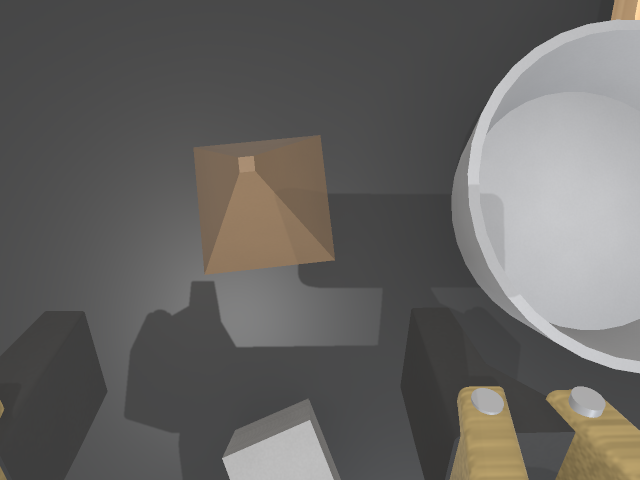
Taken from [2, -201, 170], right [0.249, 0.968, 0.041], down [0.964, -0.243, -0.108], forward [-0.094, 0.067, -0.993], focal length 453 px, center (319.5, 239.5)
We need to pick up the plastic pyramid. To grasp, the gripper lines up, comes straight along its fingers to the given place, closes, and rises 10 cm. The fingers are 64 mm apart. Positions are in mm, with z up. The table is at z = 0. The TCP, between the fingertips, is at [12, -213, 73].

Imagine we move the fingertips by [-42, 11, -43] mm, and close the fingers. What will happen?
It's held firmly, and lifts cleanly.

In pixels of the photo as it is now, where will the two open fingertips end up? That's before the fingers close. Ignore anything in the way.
[167, 192] and [372, 192]

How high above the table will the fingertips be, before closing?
30 mm

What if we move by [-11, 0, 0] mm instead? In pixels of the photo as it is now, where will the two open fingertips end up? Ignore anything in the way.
[86, 303] and [392, 301]

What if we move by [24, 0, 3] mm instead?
[115, 476] and [439, 468]

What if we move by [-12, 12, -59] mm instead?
[203, 285] and [391, 284]

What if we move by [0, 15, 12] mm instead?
[150, 342] and [498, 338]

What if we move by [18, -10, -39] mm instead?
[135, 407] and [358, 403]

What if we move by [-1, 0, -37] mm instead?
[155, 333] and [376, 331]

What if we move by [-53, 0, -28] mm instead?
[102, 150] and [333, 151]
